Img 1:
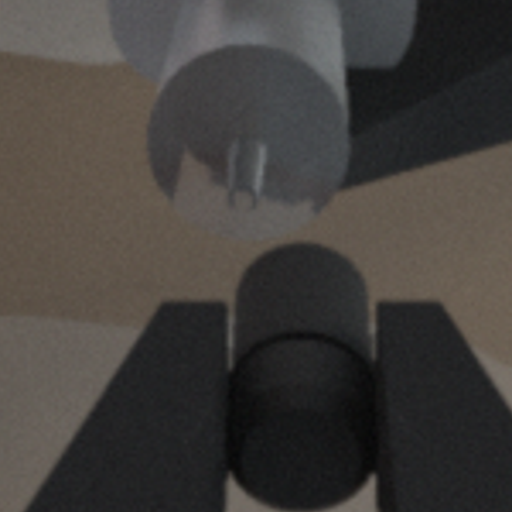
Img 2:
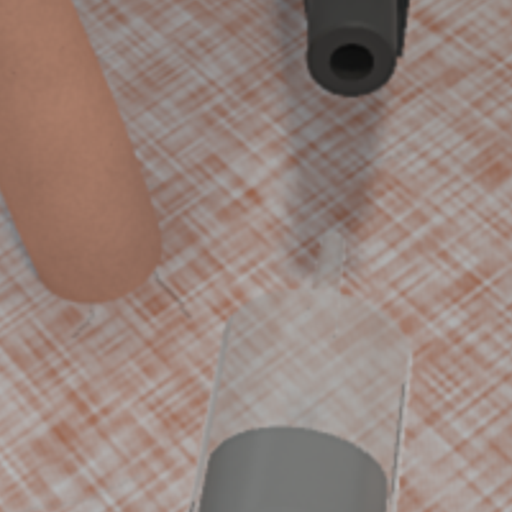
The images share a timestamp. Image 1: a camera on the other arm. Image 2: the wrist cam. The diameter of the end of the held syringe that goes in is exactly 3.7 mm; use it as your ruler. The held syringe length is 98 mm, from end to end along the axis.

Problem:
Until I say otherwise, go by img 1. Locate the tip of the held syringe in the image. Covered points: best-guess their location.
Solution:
(243, 198)

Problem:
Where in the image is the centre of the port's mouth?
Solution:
(301, 300)

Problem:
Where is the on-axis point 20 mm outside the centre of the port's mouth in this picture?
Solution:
(301, 199)

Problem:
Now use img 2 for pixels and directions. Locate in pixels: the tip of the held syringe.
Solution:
(333, 240)

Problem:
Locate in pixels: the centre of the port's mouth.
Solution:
(351, 62)

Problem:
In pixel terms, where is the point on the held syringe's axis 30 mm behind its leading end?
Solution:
(302, 448)

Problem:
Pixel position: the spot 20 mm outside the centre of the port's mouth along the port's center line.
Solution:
(350, 180)

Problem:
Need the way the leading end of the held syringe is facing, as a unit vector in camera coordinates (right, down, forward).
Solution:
[0.12, -0.87, 0.47]

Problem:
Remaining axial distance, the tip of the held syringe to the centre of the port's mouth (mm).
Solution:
23.9 mm

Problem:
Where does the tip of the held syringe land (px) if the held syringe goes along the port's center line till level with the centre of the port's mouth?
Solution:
(335, 99)

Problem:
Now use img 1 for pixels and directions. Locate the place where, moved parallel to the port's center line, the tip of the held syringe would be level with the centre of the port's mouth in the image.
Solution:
(234, 318)

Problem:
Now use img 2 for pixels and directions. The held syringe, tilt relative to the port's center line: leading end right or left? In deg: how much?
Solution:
right, 5.7°

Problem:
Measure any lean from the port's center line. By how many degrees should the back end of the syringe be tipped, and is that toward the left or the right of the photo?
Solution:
5.7°, toward the right.

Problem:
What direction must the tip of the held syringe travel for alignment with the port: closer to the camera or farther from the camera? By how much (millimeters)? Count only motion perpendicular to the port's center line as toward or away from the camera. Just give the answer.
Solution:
closer, 5.6 mm

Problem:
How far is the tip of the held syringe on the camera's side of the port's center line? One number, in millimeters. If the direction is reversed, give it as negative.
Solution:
-5.6

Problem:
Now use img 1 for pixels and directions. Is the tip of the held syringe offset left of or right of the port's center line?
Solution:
left

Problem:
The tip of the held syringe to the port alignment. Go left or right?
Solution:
right
